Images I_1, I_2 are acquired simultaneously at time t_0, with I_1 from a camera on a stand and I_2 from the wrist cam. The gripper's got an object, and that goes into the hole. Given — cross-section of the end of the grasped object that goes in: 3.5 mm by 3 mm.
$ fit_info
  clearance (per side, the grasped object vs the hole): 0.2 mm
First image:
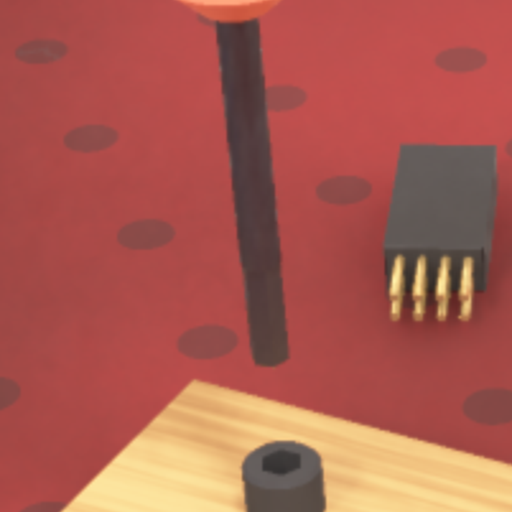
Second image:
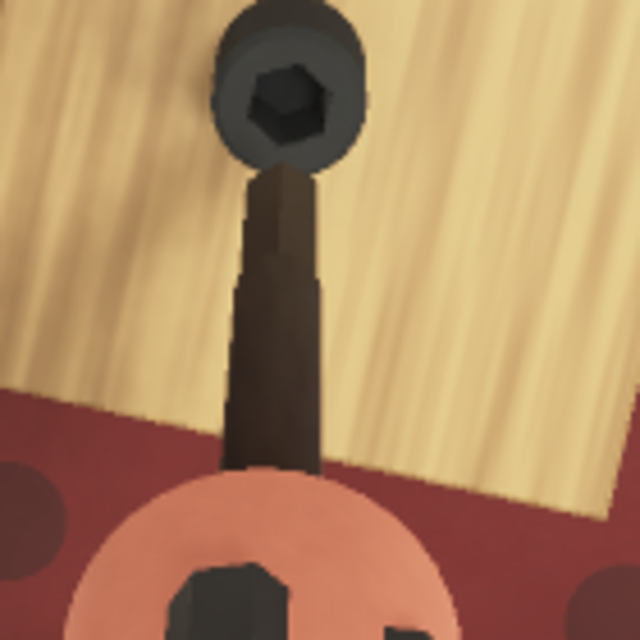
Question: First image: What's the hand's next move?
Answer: Twist the object 13 degrees clockwise, as seen from its rear end. Then slide it straight in.
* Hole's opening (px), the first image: [281, 461]
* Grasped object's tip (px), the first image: [270, 358]
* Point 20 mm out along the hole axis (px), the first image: [262, 271]
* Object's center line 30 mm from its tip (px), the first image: [239, 49]
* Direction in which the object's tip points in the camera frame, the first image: [0.00, 0.80, 0.60]
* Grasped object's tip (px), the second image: [282, 199]
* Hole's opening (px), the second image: [288, 105]
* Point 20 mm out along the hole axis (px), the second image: [281, 283]
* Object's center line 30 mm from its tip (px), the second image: [267, 548]
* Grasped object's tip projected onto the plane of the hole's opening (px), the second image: [286, 108]
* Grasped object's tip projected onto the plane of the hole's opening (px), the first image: [280, 460]
